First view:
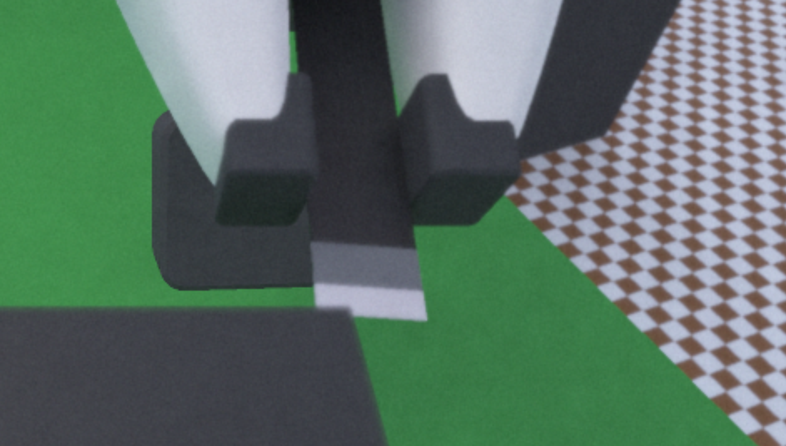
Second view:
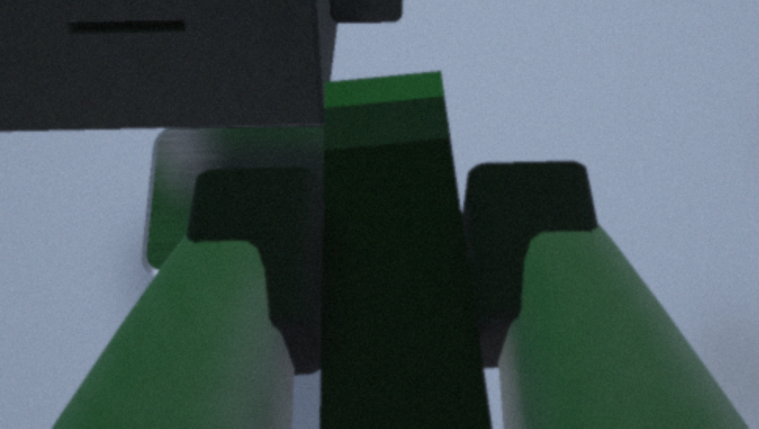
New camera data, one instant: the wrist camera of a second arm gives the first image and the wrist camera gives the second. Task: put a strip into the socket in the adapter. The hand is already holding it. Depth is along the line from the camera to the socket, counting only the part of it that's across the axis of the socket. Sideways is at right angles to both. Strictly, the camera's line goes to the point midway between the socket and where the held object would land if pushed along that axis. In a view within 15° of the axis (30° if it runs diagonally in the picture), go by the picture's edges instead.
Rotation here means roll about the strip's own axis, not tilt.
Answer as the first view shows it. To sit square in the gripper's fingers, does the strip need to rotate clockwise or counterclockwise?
Counterclockwise

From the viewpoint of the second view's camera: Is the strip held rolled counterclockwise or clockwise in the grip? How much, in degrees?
Counterclockwise, 4 degrees

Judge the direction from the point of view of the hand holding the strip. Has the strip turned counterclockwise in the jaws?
Yes

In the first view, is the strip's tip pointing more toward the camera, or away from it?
Toward
